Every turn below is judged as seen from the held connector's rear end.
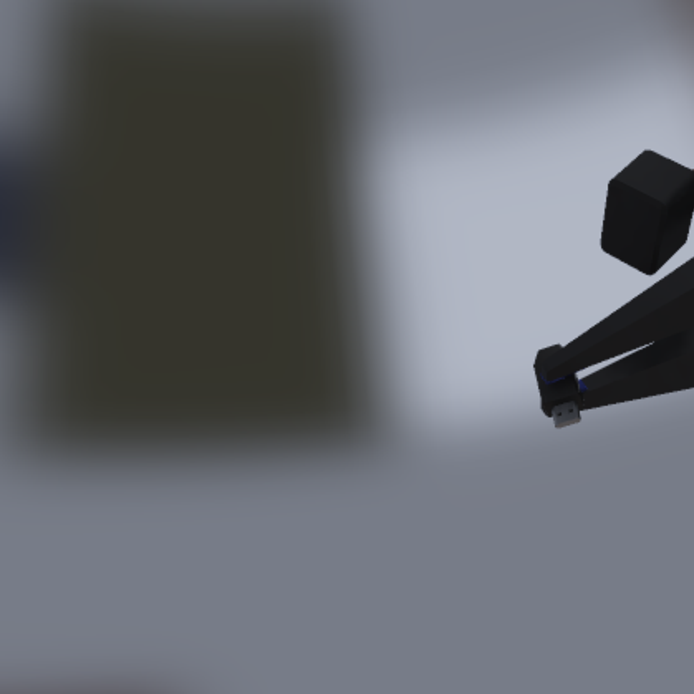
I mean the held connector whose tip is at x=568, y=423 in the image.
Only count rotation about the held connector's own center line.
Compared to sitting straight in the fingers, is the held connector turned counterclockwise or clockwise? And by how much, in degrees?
15.6° clockwise
